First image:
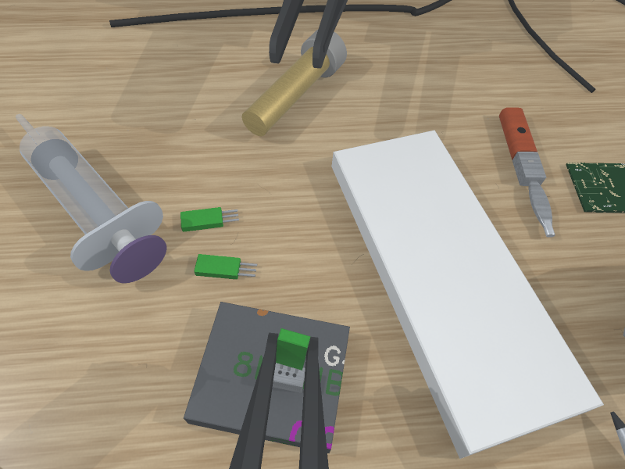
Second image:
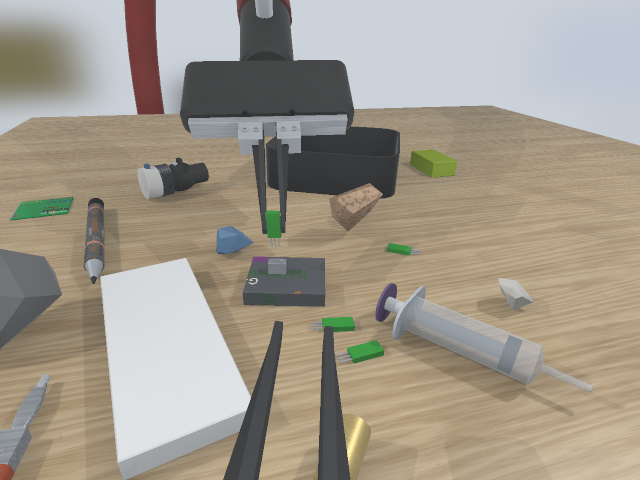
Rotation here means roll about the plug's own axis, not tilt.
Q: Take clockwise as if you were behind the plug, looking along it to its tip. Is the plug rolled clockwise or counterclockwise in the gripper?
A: clockwise
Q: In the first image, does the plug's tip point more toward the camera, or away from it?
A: away
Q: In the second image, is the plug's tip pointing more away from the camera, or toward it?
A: away
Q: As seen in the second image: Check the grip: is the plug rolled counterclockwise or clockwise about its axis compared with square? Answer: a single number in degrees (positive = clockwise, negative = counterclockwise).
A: +10
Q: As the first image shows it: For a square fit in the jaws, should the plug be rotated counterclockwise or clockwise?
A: counterclockwise
